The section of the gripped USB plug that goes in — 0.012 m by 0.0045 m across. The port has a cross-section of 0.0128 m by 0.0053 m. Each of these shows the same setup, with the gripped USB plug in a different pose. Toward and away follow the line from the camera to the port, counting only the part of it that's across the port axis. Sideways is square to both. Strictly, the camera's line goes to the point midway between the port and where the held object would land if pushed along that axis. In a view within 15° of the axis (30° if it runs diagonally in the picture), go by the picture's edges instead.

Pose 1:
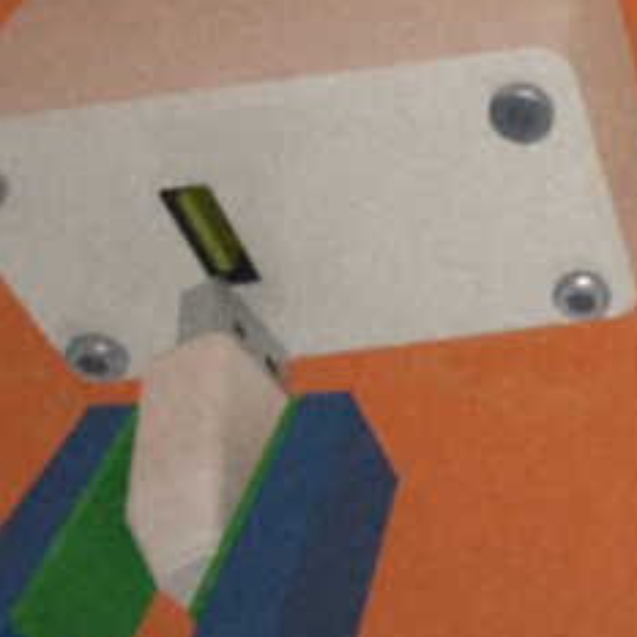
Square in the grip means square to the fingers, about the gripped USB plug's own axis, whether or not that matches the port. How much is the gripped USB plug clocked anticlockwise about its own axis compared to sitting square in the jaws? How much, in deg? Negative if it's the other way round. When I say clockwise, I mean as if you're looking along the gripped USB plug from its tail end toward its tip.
10
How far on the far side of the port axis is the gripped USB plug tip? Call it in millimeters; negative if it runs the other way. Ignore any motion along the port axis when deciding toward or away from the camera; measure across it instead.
7
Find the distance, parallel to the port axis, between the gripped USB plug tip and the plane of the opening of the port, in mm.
4 mm

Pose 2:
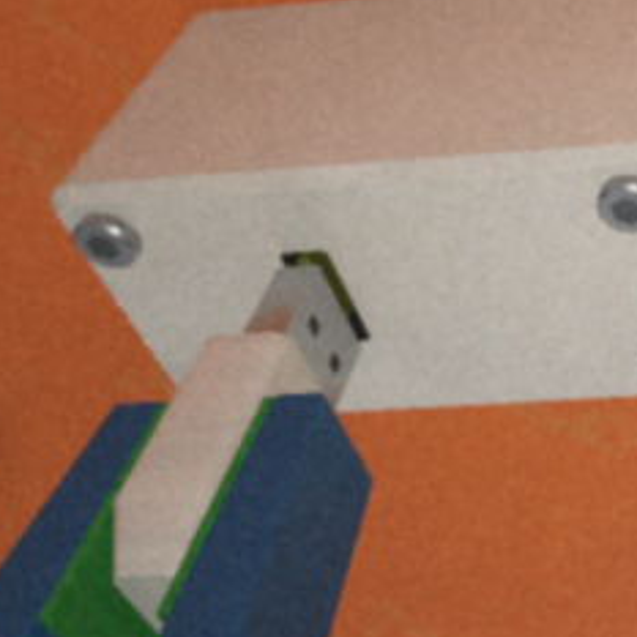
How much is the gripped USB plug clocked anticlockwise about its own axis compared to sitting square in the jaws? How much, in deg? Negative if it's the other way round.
0
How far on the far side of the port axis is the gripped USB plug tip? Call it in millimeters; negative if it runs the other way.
0
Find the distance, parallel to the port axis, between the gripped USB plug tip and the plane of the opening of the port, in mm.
2 mm

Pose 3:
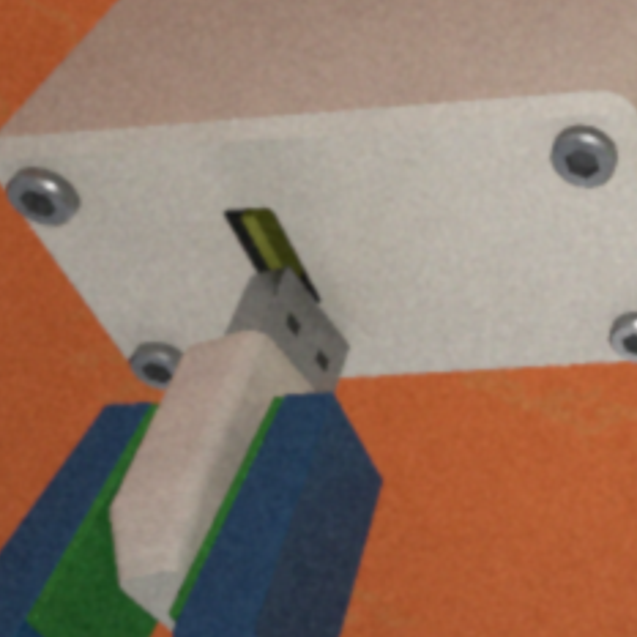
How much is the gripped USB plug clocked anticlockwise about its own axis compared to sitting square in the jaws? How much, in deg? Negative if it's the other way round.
9
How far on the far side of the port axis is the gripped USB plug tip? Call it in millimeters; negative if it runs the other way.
5
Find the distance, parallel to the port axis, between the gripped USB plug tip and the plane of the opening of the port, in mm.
1 mm

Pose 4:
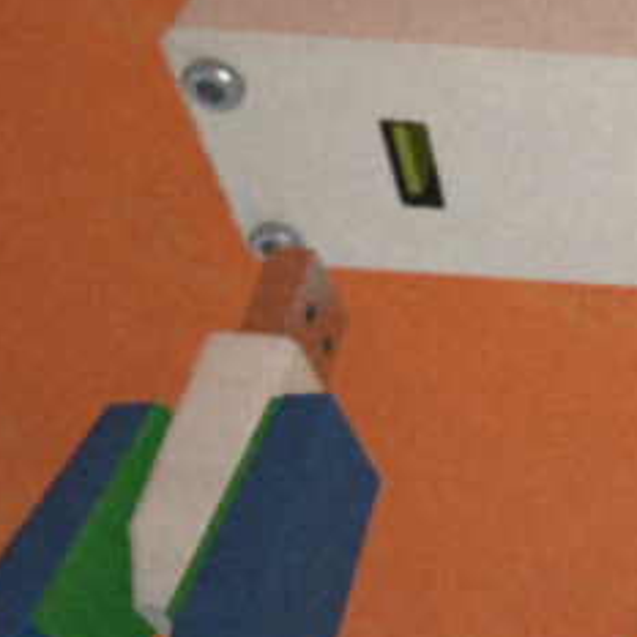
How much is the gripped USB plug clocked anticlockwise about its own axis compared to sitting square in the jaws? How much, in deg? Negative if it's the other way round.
-9
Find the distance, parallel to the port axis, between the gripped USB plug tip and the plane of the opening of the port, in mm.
19 mm

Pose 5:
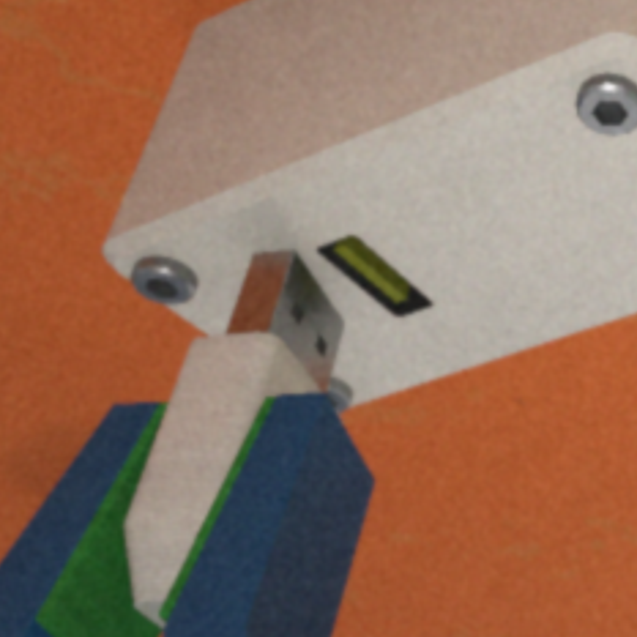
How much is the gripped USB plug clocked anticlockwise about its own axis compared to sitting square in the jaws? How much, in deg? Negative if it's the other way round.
0
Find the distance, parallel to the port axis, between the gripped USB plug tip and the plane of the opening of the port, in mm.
2 mm
